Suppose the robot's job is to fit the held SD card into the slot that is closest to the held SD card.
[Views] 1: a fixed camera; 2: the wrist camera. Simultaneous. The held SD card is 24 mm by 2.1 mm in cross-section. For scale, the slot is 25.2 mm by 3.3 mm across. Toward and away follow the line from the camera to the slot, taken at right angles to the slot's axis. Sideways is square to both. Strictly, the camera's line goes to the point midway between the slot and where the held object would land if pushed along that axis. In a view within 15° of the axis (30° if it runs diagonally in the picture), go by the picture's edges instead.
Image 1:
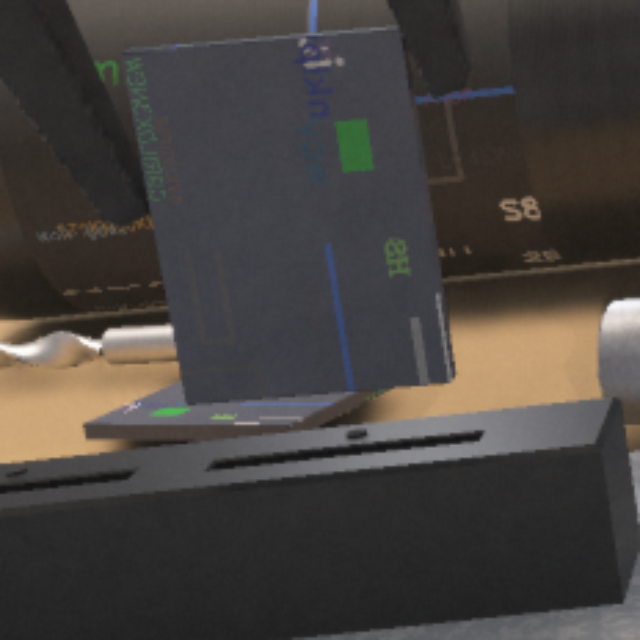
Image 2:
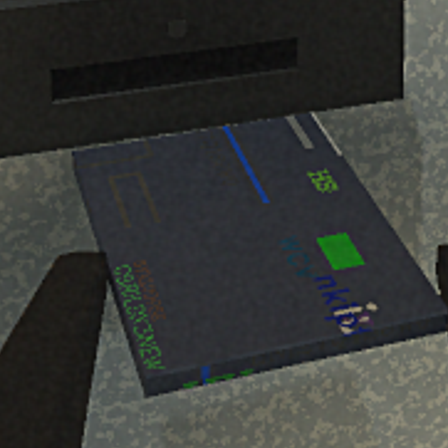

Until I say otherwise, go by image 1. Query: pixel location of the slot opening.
(345, 450)

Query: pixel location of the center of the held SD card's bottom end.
(322, 391)

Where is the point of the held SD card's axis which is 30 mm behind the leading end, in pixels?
(267, 61)

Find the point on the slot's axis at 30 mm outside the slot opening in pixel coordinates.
(288, 131)

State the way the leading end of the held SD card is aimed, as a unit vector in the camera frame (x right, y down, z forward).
[0.08, 0.95, 0.29]

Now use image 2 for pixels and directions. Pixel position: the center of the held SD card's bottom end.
(195, 139)

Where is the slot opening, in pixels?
(178, 69)

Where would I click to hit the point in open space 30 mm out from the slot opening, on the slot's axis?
(257, 224)

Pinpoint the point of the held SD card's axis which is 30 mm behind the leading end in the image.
(294, 337)

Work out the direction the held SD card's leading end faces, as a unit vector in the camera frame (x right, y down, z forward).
[-0.30, -0.35, 0.89]

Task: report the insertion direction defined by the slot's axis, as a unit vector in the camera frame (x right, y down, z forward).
[-0.28, -0.30, 0.91]

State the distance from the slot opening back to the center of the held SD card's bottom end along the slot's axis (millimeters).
7 mm

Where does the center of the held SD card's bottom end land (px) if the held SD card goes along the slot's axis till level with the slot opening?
(180, 108)

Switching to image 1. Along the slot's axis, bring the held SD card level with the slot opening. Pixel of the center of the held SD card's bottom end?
(335, 464)

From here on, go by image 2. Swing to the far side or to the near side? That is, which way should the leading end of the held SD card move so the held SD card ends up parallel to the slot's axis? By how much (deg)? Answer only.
far side, 3 degrees

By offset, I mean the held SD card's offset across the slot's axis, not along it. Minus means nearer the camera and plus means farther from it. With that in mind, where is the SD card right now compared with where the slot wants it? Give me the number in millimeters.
+4 mm

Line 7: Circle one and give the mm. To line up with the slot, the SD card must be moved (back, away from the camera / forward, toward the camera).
Forward, toward the camera, 4 mm

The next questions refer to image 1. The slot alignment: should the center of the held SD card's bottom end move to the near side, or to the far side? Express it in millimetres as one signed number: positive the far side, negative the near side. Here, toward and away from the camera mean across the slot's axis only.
4
